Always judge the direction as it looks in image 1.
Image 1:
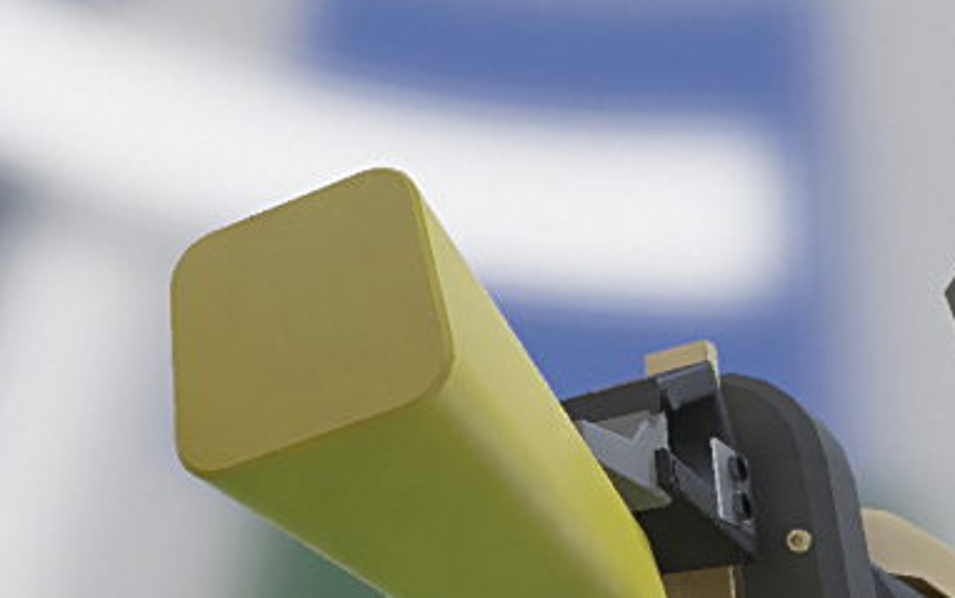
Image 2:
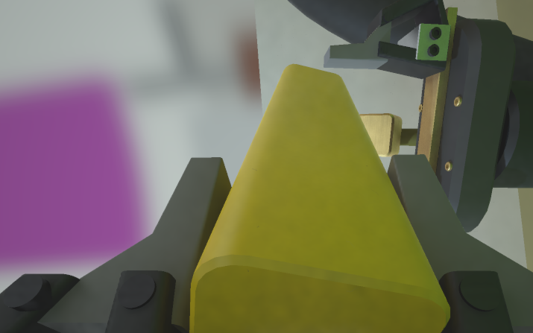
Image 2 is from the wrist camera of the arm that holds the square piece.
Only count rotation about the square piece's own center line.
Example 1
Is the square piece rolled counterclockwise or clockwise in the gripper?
counterclockwise

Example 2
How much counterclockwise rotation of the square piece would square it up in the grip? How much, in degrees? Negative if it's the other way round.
-14
